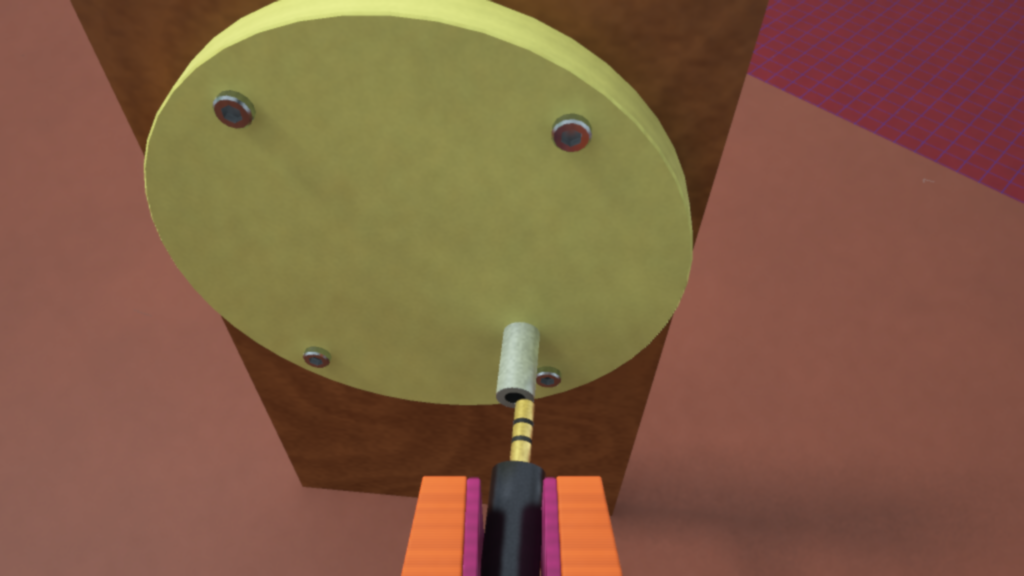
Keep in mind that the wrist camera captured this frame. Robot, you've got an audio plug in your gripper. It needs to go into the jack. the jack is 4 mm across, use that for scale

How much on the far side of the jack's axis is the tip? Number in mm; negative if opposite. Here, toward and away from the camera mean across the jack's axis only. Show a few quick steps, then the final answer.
Tip at (525, 402), jack at (515, 397)
Gap along the axis ≈ 1.6 mm
Pushed straight in, it lands at (526, 395)
Its miss has a component of 4.0 px towards the camera
Scale that way ≈ 2.9 px/mm
Offset = 4.0 / 2.9 = 1.4 mm
Final answer: -1.4
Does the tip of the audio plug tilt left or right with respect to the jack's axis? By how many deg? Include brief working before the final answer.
Tip at (525, 402)
20 mm back along its center line: (515, 507)
If it were straight, that would be at (515, 507)
The difference has a component of 0.0 px left
At about 6.11 px/mm, that's 0.0 / 6.11 = 0.0 mm
Its back end leans asin(0.0 / 20) = 0° that way
Final answer: 0°
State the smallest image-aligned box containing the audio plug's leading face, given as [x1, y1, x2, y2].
[518, 398, 532, 406]
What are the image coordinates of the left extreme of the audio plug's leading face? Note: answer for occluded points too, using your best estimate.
(518, 401)
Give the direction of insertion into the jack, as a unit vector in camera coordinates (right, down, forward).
[0.09, -0.75, 0.65]
